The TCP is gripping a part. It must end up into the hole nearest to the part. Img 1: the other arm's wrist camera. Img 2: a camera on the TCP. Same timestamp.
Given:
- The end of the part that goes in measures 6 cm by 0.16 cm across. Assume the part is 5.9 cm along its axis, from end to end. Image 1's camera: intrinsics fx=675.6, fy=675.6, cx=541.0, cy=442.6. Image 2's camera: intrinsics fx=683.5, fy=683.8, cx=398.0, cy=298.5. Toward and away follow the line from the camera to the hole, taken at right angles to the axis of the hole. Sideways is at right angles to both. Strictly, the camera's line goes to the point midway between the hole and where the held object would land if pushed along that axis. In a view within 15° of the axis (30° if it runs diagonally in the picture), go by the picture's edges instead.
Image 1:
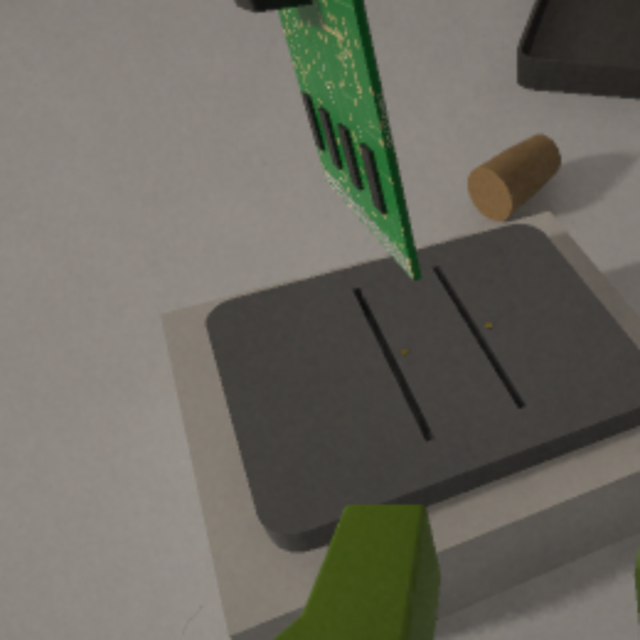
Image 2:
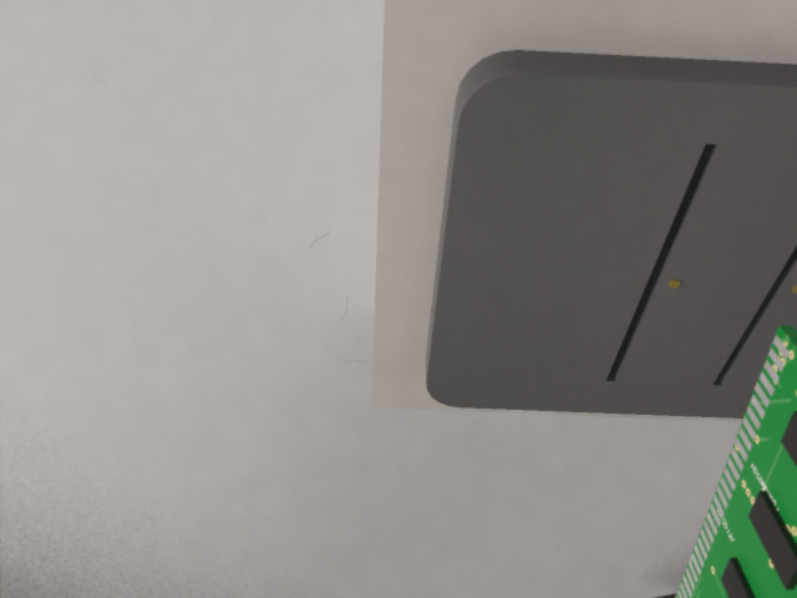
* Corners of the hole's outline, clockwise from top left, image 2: (705, 145), (719, 146), (616, 380), (606, 380)
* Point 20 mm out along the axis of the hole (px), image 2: (683, 363)
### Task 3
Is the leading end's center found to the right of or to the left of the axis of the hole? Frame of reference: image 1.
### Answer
Right
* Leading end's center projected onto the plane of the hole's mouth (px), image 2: (653, 293)
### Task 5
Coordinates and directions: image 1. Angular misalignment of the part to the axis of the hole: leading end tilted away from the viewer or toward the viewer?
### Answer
Toward
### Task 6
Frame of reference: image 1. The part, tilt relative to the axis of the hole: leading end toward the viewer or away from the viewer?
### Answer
Toward
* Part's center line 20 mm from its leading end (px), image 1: (341, 122)
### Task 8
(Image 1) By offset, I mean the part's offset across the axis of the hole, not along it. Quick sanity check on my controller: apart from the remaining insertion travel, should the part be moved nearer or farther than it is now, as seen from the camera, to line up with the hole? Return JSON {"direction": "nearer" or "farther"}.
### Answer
{"direction": "farther"}
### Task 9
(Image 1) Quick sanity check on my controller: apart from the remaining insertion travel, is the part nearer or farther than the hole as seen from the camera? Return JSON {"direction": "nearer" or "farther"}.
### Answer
{"direction": "nearer"}
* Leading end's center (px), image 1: (367, 223)
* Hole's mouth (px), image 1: (389, 357)
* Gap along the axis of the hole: 0.041 m
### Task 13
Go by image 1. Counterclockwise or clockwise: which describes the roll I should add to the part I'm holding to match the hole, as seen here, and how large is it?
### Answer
Clockwise, 3°.
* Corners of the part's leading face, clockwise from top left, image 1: (327, 183), (334, 181), (420, 277), (412, 279)
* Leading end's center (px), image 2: (722, 485)
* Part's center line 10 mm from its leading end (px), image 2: (749, 542)
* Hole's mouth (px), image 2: (653, 282)
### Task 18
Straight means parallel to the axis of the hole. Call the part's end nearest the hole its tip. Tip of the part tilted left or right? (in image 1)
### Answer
Right
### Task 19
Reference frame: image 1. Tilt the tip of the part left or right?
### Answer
Left
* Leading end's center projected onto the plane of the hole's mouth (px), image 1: (396, 363)
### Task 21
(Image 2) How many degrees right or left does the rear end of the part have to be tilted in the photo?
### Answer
5° left.
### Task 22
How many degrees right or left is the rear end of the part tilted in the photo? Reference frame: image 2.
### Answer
5° right.
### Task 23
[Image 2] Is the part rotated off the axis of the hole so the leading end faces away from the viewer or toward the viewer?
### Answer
Away
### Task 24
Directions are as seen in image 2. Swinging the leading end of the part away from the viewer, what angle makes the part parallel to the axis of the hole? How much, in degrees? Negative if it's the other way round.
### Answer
-10
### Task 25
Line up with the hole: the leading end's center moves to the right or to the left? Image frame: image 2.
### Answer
Right
